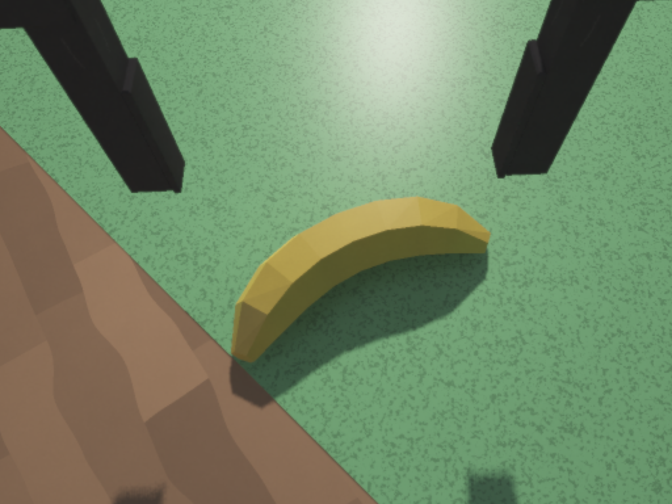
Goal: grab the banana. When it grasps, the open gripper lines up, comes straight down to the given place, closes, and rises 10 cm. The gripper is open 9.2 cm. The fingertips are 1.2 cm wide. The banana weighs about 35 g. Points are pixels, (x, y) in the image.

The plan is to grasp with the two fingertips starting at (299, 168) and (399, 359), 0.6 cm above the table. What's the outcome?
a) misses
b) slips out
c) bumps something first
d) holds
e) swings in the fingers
d
